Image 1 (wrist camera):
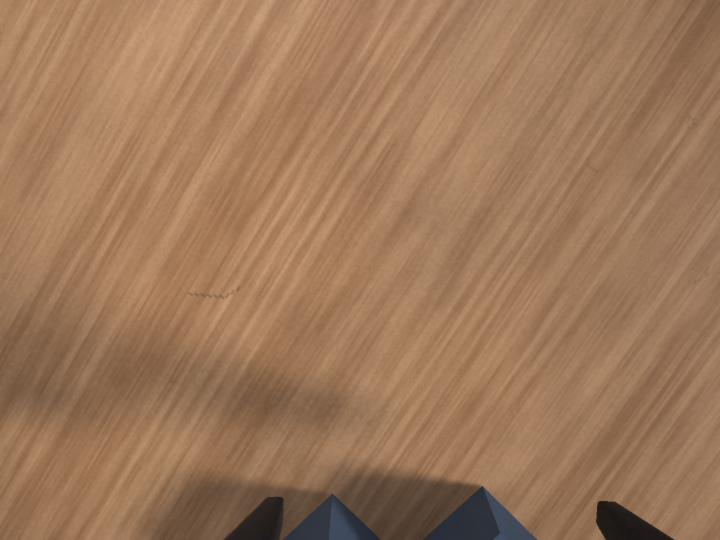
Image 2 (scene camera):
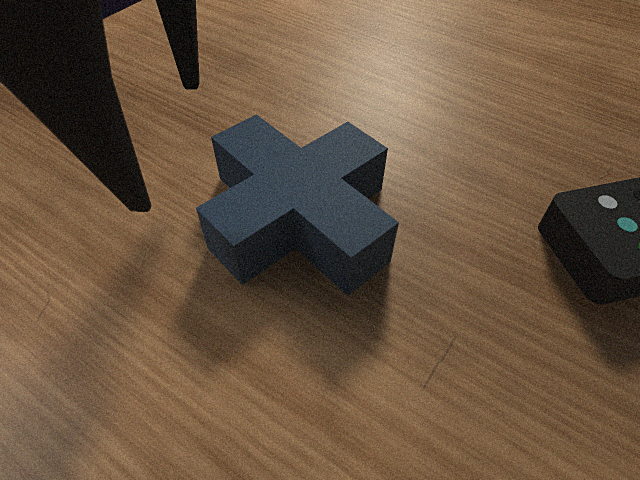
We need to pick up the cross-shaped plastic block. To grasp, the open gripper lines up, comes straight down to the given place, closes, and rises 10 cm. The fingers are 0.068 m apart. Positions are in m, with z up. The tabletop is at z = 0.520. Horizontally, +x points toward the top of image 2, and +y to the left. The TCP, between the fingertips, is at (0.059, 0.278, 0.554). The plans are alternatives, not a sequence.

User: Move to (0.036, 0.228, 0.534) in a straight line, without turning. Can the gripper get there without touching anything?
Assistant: No

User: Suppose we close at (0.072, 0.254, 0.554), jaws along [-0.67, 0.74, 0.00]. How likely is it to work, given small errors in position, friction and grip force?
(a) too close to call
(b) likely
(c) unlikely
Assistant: c

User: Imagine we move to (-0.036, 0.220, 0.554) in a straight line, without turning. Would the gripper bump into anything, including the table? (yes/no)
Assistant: no
